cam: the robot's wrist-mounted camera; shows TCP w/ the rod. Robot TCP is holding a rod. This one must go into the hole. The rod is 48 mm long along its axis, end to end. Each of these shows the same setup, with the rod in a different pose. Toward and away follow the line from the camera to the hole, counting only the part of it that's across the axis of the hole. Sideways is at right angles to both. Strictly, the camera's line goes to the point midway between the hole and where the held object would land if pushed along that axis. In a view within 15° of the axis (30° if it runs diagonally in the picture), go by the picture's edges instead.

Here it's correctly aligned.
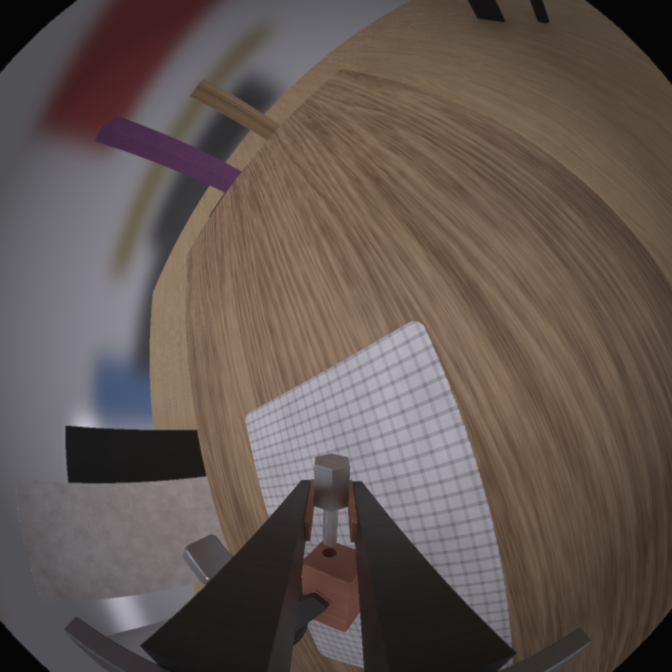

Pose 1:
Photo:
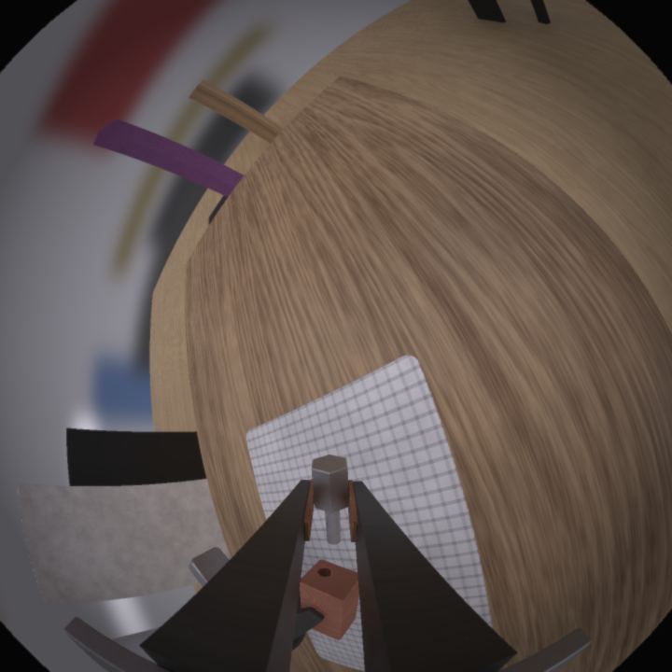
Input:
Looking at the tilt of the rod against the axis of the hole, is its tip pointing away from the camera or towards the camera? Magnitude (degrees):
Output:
Away, 3°
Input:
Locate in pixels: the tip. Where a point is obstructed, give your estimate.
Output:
(334, 540)
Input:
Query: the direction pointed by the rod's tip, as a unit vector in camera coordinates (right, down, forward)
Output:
[0.05, 1.00, 0.08]

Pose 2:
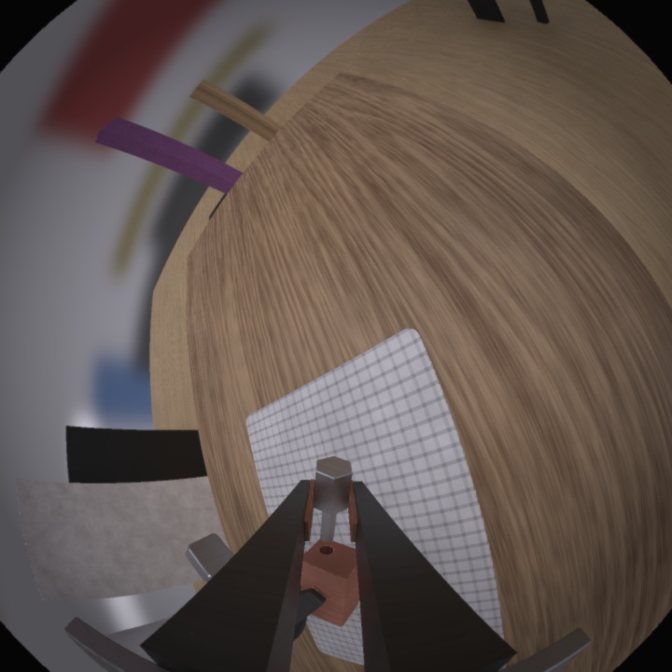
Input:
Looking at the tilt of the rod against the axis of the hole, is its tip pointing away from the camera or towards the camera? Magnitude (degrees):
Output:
Away, 9°
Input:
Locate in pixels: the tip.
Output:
(326, 537)
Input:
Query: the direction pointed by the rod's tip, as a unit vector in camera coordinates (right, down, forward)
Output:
[-0.07, 0.98, 0.17]

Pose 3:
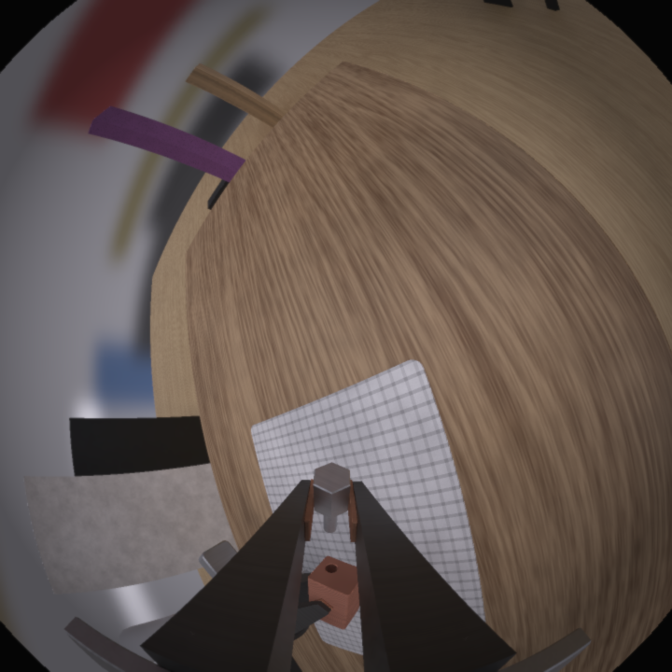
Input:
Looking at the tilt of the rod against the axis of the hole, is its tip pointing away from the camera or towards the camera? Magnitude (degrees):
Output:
Away, 19°
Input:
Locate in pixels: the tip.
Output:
(330, 528)
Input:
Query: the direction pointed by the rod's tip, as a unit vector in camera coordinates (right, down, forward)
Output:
[-0.02, 0.91, 0.42]

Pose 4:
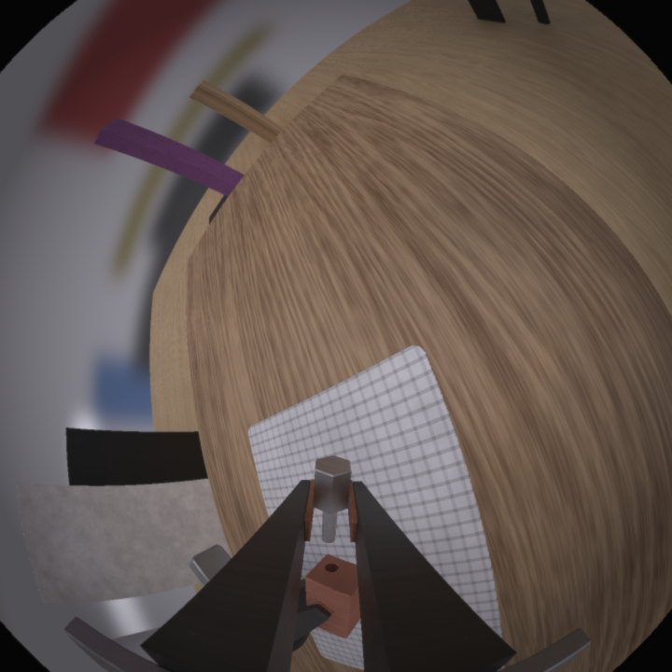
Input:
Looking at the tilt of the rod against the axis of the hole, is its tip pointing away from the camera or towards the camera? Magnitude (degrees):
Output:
Away, 6°
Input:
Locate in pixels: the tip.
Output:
(328, 539)
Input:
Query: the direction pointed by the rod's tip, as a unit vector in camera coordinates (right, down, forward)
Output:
[-0.05, 0.99, 0.13]

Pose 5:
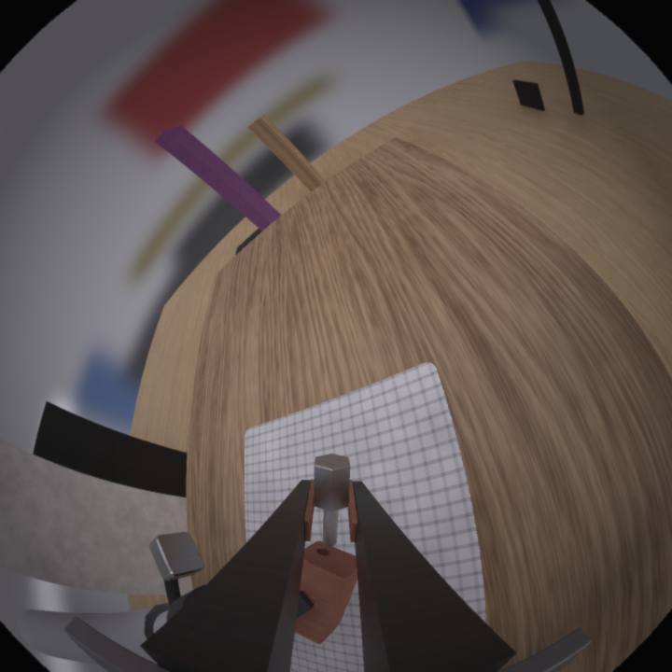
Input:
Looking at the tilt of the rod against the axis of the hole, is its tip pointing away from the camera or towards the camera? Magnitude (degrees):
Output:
Away, 14°
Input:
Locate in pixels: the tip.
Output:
(329, 542)
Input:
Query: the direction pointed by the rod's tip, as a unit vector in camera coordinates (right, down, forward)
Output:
[-0.02, 1.00, 0.02]

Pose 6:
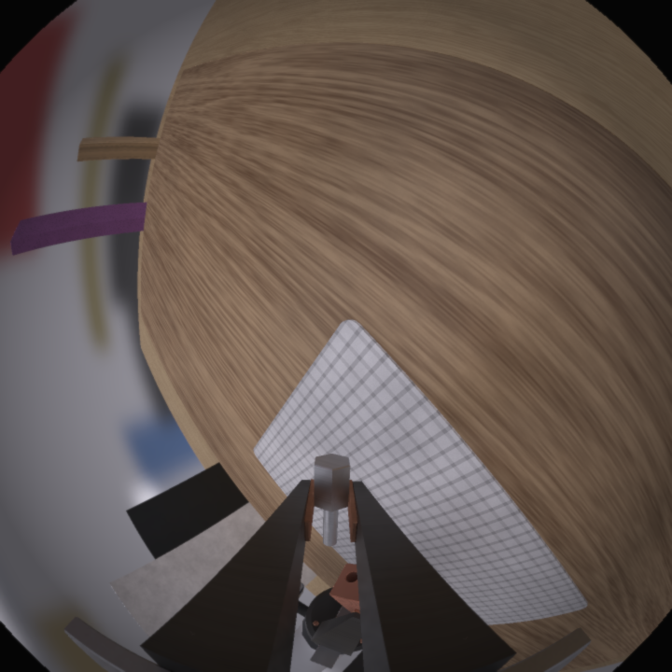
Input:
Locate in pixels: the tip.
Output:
(329, 542)
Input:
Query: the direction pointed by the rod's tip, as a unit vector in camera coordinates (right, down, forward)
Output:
[-0.02, 1.00, 0.02]
